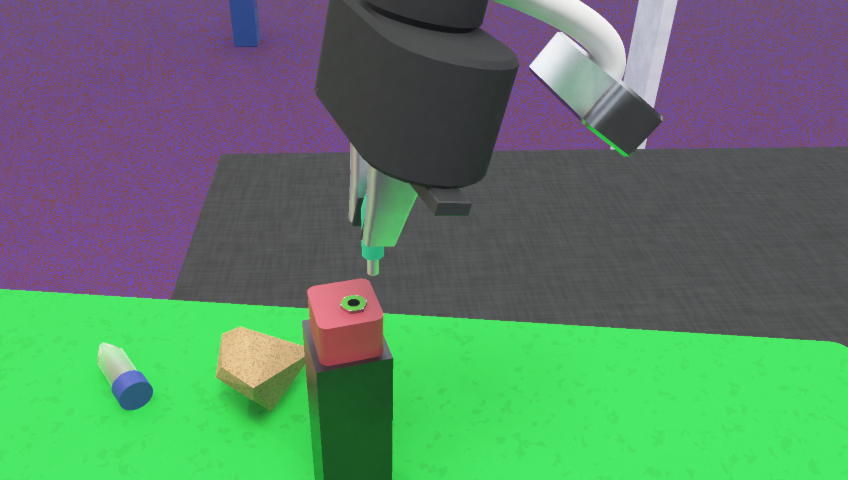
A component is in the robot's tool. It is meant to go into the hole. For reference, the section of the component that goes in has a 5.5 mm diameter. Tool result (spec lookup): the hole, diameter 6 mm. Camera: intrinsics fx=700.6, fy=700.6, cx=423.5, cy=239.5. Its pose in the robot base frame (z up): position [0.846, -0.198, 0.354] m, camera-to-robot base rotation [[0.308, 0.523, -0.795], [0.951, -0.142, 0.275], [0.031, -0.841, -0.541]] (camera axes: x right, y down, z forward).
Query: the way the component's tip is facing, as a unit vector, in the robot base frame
[0.00, 0.00, -1.00]

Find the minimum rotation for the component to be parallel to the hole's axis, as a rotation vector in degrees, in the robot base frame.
[0, 0, 0]

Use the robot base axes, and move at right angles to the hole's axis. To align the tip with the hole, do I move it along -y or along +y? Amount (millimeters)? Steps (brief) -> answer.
Move right ≈ -9.4 mm, along [0.23, 0.97, 0.00]
Move farther from the camera ≈ -3.4 mm, along [-0.97, 0.23, 0.00]
y: -9.4 × 0.97 + -3.4 × 0.23 = -9.9 mm
Final answer: -y, 9.9 mm

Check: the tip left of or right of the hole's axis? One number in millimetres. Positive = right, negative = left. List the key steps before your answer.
Tip at (373, 273), hole at (353, 302)
Gap along the axis ≈ 14.3 mm
Pushed straight in, it lands at (373, 297)
Its miss has a component of 19.7 px right
Scale that way ≈ 2.1 px/mm
Offset = 19.7 / 2.1 = 9.4 mm
Final answer: 9.4

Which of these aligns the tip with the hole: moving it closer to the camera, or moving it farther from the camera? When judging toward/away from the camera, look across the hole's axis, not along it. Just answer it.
closer

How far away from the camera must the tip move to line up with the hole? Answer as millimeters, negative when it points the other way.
-3.4

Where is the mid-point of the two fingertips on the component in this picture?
(371, 232)

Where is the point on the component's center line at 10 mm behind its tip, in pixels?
(372, 255)

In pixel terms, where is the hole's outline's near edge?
(353, 306)

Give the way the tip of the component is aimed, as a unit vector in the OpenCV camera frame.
[-0.03, 0.84, 0.54]

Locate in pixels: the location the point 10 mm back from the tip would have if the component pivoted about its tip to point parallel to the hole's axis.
(372, 256)
